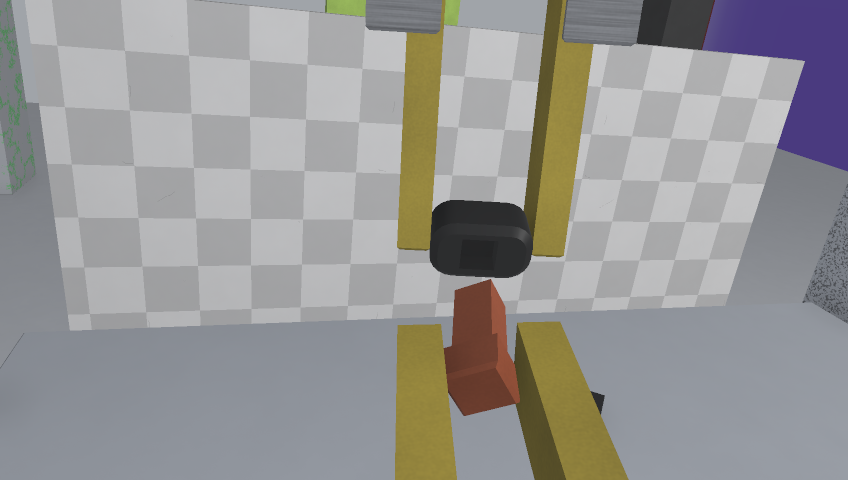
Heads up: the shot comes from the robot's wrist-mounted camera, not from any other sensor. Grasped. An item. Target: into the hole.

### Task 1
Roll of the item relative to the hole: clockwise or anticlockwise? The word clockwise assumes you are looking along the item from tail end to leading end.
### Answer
anticlockwise
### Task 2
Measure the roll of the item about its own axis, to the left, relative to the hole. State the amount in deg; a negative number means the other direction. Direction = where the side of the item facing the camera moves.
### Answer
29
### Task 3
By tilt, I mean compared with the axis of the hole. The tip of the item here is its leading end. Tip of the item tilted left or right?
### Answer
Right
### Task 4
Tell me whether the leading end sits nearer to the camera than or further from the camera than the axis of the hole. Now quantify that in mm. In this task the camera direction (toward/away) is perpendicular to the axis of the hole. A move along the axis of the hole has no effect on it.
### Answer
2 mm nearer
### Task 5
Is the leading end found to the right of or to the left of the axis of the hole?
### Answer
left
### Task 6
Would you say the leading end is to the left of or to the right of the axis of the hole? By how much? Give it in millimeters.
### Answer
1 mm left
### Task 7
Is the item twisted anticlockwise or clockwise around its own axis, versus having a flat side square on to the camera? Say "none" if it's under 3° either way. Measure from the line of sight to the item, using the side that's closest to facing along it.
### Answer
anticlockwise
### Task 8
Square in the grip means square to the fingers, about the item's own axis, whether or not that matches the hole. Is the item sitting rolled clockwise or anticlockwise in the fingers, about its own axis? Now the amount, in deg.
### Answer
26° anticlockwise
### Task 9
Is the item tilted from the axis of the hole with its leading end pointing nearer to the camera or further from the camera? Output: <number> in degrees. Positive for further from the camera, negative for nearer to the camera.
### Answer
-1
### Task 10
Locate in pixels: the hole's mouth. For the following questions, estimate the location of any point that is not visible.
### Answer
(478, 255)
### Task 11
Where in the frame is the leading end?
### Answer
(480, 298)
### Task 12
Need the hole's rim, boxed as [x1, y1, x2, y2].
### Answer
[459, 239, 498, 270]
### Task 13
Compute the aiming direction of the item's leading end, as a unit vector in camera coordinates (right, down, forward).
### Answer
[0.07, -0.57, 0.82]
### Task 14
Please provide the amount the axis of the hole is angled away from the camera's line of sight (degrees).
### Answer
36
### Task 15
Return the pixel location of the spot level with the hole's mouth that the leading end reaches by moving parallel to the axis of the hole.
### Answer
(474, 250)
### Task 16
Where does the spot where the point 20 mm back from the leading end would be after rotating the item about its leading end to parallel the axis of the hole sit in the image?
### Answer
(486, 352)
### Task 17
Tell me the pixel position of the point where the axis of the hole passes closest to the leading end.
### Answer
(484, 303)
